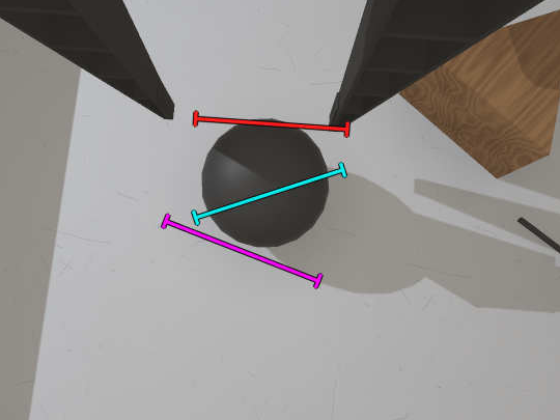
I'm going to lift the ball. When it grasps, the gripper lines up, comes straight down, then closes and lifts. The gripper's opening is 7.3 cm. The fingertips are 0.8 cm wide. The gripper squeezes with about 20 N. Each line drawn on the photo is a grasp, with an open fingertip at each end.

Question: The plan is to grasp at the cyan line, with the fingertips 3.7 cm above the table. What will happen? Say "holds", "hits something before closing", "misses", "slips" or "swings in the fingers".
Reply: holds
